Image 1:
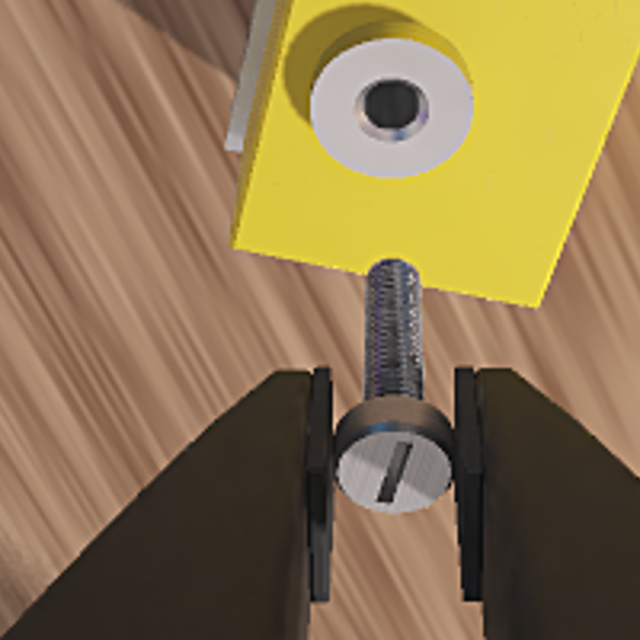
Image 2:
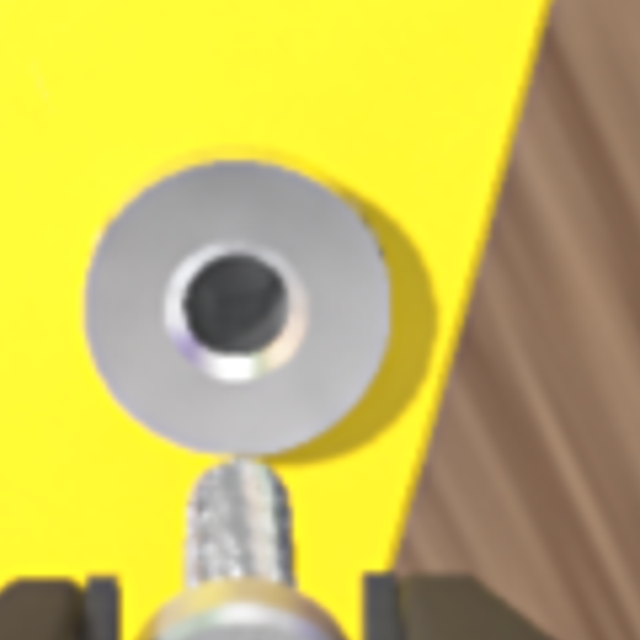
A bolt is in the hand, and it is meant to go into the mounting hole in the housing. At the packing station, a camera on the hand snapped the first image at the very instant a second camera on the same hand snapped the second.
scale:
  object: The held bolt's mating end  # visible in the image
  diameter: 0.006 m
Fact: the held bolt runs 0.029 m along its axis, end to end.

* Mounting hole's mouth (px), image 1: (391, 110)
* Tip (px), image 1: (393, 278)
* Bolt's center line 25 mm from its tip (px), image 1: (394, 442)
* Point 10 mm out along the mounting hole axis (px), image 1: (392, 152)
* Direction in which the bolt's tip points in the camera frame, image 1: [0.01, -0.53, 0.85]
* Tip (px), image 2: (239, 505)
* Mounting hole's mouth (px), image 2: (236, 310)
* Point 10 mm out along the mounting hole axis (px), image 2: (236, 351)
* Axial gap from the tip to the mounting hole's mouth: 36.5 mm
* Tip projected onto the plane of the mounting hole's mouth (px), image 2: (237, 328)
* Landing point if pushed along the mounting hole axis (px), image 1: (390, 101)
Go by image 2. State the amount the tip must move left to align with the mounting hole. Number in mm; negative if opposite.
0.1
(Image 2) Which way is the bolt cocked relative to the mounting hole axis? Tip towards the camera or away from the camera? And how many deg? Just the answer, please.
Towards, 1 degree
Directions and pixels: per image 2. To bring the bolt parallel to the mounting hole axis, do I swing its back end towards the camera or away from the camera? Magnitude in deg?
Towards, 1 degree
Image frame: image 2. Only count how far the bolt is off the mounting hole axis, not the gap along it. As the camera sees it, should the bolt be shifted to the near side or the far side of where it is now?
the near side
